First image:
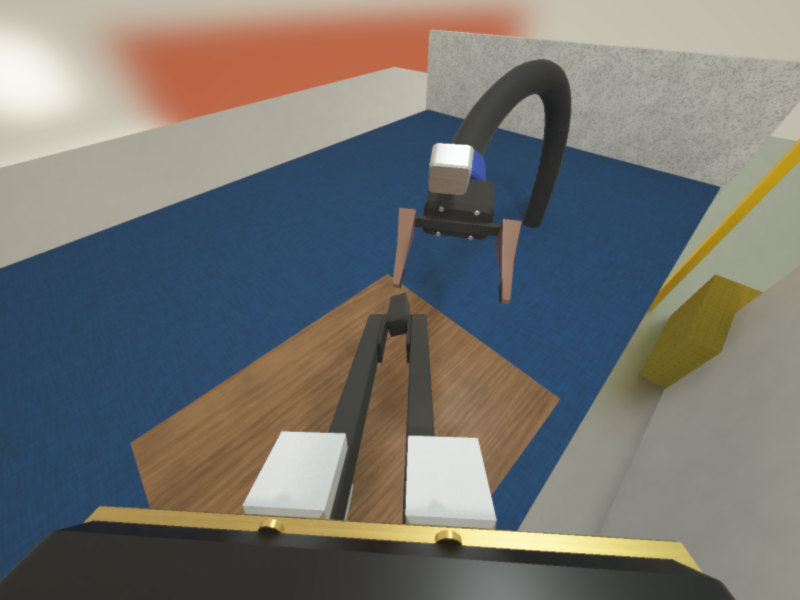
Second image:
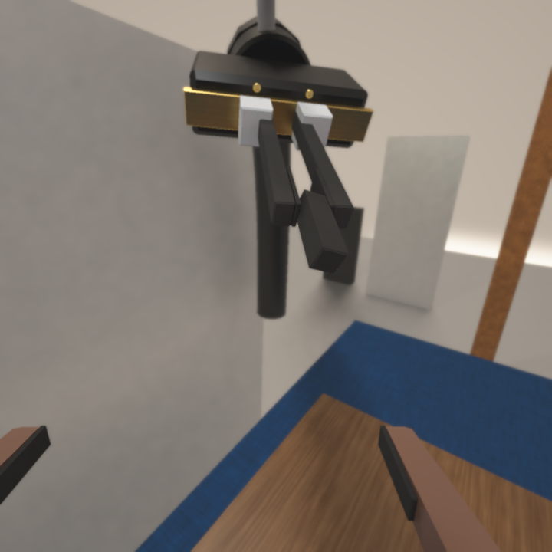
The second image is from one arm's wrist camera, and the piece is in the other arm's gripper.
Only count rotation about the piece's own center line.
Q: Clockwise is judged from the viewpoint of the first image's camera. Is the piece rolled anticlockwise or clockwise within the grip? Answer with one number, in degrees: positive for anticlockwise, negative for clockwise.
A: +15
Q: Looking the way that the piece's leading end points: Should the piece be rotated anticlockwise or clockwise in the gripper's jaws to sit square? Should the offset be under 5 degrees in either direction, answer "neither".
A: clockwise
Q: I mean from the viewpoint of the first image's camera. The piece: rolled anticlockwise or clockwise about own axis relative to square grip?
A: anticlockwise
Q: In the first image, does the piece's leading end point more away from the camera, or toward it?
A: away
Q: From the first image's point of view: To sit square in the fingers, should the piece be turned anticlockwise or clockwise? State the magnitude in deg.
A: clockwise, 15 degrees
